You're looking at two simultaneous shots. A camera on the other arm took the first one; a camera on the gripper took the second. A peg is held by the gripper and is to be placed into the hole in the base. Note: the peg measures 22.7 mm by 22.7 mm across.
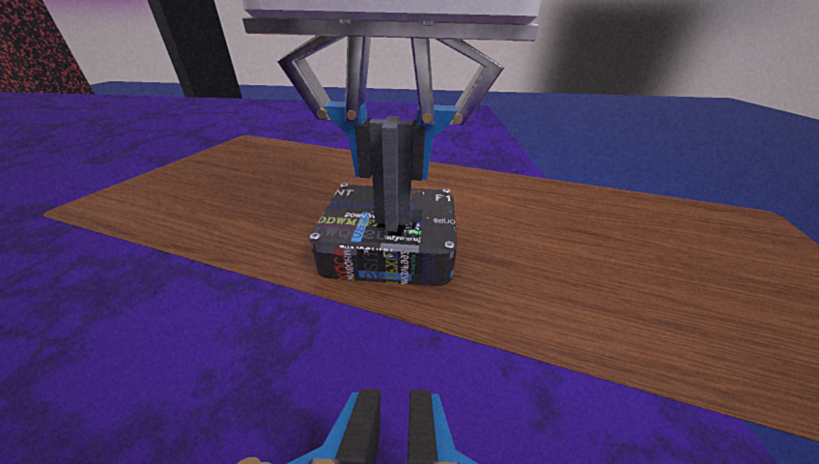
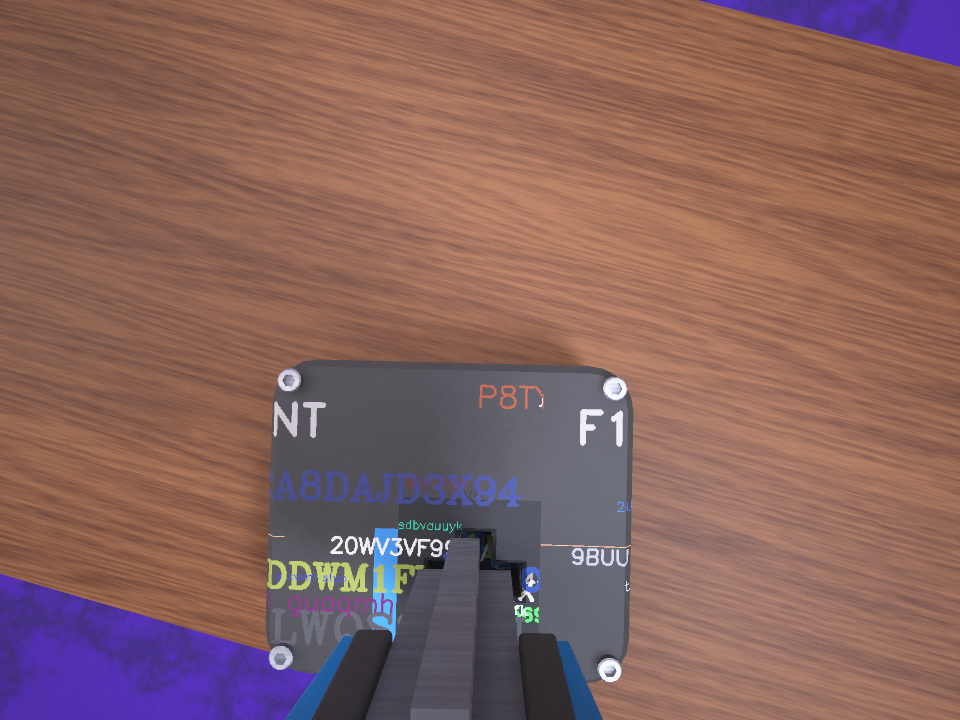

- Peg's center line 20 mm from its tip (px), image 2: (459, 625)
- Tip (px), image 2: (464, 584)
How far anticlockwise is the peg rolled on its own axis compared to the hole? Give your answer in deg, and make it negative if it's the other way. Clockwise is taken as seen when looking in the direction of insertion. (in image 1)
0.8
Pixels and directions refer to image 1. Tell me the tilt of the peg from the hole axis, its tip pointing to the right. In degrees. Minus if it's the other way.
0.0
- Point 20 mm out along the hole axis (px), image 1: (396, 197)
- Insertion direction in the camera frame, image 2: [0.02, 0.02, 1.00]
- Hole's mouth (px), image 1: (396, 224)
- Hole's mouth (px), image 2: (474, 580)
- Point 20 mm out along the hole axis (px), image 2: (471, 619)
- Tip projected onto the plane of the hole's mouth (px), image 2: (464, 580)
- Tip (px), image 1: (393, 221)
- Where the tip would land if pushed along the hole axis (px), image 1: (393, 223)
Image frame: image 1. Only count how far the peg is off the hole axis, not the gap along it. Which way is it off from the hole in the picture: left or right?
Left
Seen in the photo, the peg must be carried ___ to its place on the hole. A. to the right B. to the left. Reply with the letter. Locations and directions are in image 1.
A
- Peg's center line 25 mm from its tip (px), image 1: (392, 186)
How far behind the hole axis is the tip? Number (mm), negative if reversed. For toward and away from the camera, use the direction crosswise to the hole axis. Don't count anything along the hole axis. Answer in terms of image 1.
0.2
